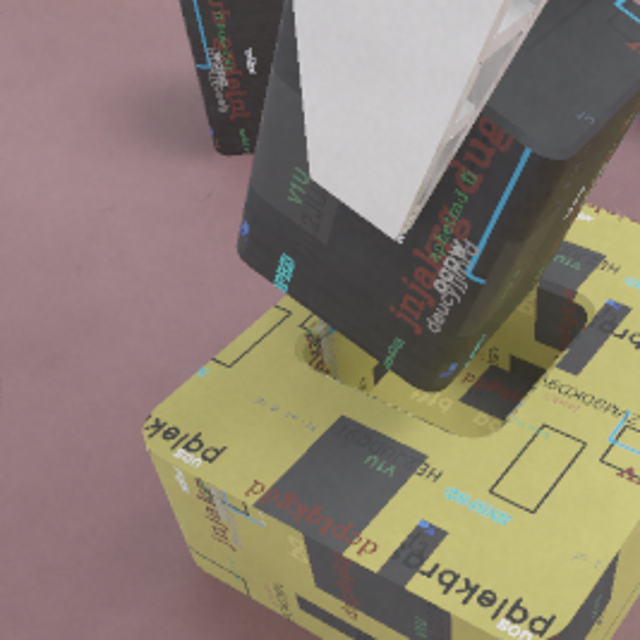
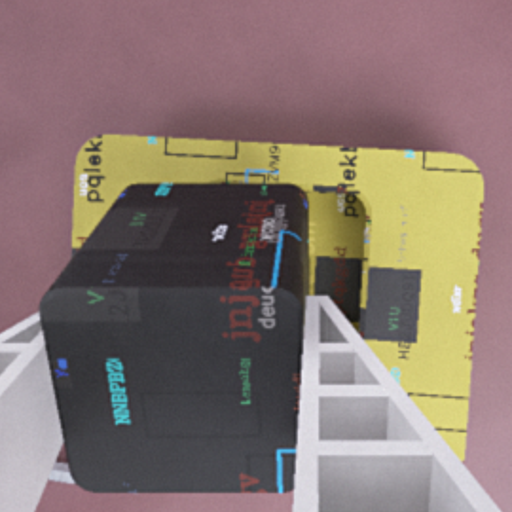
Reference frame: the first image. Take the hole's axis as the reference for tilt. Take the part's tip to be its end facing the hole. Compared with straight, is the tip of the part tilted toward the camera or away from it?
The tip is tilted 10° away from the camera.

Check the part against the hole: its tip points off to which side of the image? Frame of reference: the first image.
Left

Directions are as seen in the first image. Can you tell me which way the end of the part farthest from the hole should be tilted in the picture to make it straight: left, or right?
Left

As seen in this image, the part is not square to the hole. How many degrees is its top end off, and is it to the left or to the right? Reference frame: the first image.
20 degrees, to the right

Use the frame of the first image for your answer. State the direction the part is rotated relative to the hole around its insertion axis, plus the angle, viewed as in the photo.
counterclockwise, 3°

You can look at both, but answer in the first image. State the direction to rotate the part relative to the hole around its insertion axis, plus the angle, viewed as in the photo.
clockwise, 3°

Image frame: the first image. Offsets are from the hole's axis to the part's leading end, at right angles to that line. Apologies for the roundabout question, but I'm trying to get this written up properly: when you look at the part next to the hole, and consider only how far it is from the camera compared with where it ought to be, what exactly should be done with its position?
Move it farther from the camera

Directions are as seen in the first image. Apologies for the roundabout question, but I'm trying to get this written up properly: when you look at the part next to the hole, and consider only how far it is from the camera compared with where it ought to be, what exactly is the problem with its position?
It's too close to the camera

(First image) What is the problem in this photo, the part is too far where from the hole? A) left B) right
A
